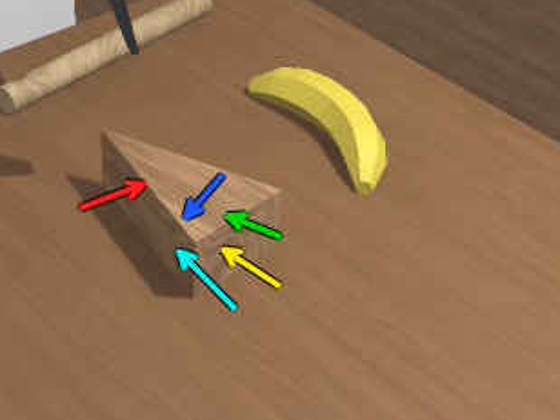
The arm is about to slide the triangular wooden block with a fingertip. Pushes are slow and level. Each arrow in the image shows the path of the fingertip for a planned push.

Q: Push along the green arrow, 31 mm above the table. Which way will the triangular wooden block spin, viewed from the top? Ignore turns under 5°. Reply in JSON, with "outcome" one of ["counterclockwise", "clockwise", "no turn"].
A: {"outcome": "no turn"}
